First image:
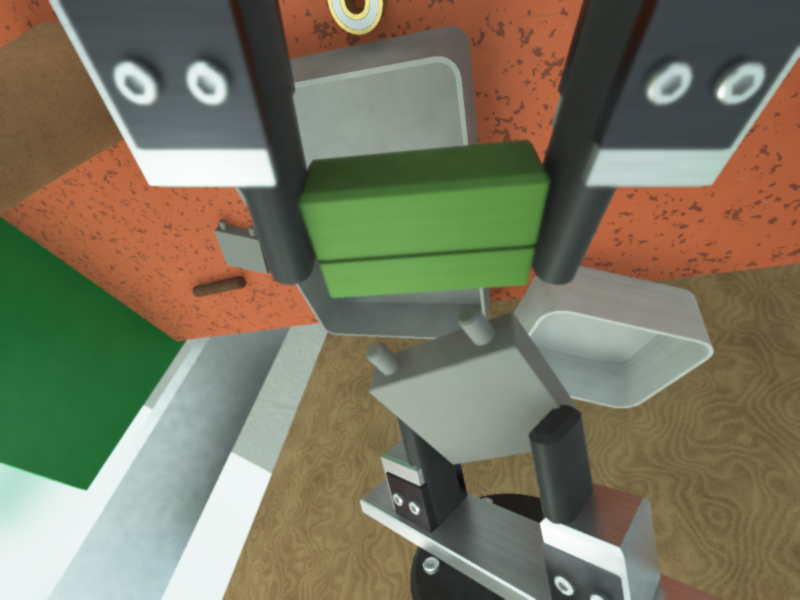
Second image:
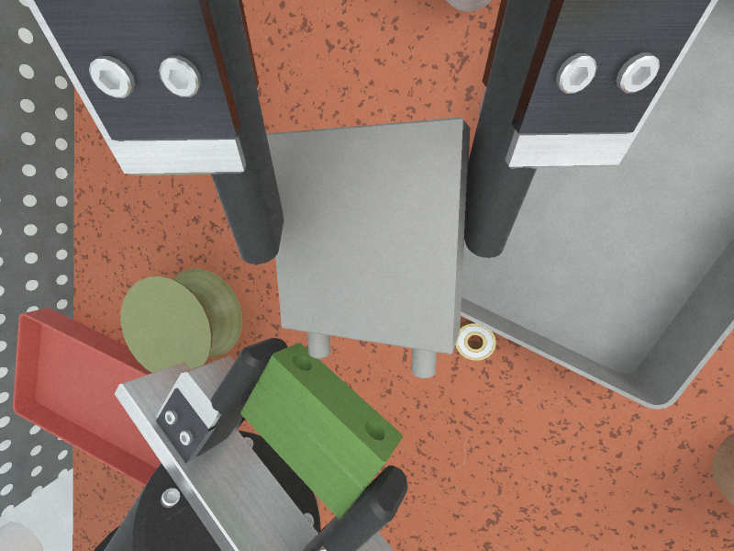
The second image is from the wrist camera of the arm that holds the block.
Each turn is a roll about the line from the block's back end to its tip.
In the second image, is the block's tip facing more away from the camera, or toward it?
away

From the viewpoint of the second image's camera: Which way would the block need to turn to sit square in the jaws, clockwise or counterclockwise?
counterclockwise
